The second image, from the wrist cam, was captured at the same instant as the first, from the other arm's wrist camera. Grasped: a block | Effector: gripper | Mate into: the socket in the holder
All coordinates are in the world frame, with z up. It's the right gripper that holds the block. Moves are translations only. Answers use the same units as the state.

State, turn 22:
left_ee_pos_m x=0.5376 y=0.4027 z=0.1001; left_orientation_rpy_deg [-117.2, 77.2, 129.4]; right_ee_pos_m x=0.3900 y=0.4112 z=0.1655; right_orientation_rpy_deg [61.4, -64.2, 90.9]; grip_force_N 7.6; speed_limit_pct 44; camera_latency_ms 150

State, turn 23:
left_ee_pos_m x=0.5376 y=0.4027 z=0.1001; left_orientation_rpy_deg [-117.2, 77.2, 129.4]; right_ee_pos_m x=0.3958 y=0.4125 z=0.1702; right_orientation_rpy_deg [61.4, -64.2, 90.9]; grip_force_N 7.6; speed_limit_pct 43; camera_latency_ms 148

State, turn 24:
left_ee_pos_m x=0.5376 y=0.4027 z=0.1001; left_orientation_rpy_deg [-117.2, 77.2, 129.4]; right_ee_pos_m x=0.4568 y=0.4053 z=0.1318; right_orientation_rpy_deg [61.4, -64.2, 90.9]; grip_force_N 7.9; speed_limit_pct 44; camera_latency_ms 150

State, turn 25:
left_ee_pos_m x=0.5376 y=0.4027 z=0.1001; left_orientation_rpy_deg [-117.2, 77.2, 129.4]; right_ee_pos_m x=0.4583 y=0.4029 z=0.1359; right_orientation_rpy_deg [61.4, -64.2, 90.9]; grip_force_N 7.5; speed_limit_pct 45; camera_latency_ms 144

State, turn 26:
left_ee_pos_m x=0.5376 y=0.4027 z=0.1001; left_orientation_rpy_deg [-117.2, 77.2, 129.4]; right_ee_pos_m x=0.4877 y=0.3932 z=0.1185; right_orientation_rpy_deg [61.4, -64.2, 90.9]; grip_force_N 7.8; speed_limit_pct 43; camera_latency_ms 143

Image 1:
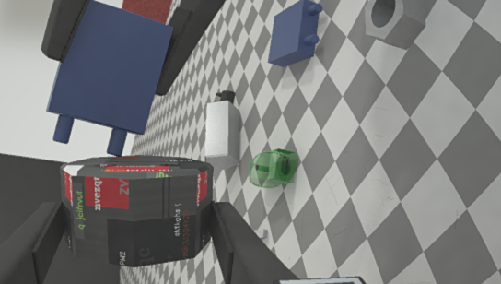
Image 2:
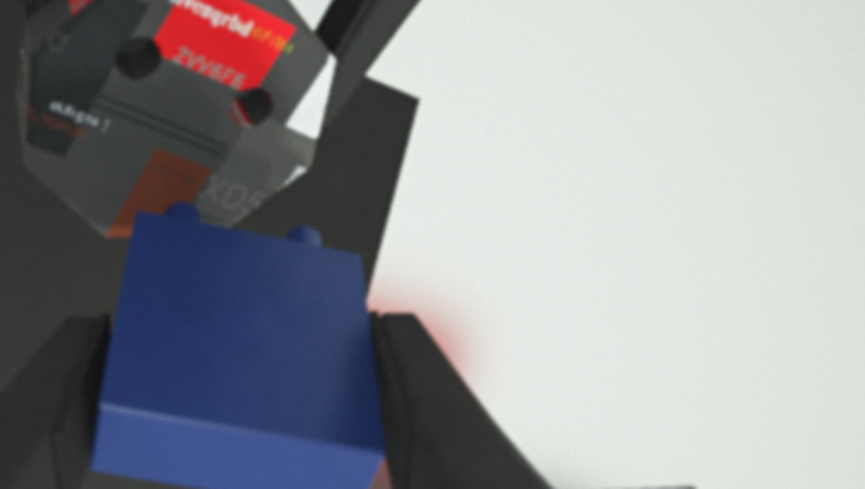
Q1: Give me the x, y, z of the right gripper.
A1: x=0.4877 y=0.3932 z=0.1185
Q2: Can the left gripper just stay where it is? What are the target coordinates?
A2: x=0.5376 y=0.4027 z=0.1001
